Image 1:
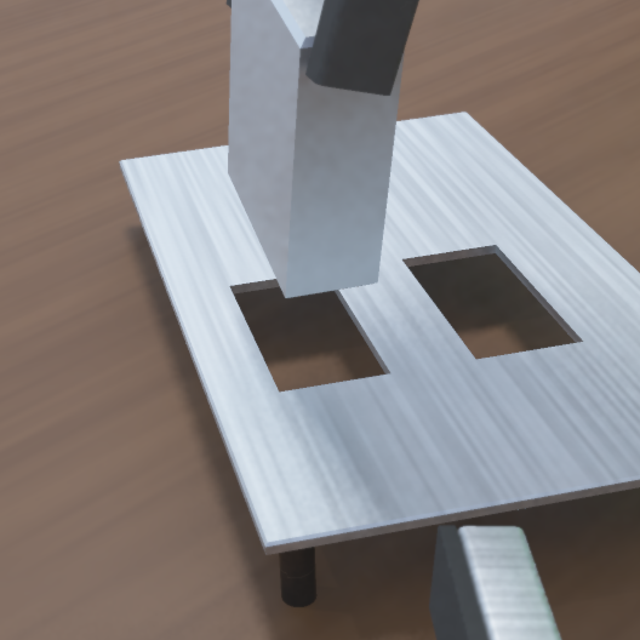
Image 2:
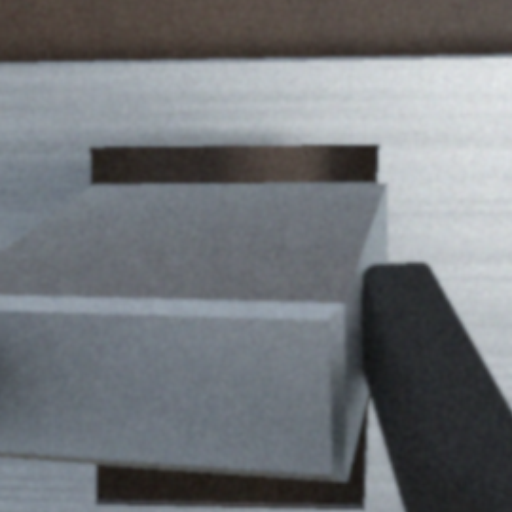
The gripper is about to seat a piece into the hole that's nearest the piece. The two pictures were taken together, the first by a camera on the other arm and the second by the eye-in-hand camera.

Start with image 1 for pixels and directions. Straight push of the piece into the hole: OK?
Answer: No. Swing the piece's back end 5° left and 12° to the far side, pivoting on its leading end. Turn it 3° clockwise, as seen from its back end. Then guide it straight in.
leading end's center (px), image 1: [298, 229]
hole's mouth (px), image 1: [304, 326]
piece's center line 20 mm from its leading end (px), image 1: [305, 127]
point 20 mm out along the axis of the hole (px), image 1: [300, 220]
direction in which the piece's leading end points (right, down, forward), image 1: [0.00, 0.77, 0.64]
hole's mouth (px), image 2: [232, 214]
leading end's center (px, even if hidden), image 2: [238, 244]
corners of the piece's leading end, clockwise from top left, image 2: [104, 191], [378, 189], [379, 301], [111, 295]
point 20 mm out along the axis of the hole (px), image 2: [239, 251]
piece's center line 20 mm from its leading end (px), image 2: [201, 296]
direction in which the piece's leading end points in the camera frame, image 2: [0.32, -0.27, 0.91]
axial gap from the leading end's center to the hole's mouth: 18.3 mm
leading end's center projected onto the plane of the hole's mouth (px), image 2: [232, 211]
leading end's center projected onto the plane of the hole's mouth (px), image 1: [302, 327]

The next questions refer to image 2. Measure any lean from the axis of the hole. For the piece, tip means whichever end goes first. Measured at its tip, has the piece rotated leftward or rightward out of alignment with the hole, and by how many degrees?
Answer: Rightward, 13°

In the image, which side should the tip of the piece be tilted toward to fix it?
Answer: Left
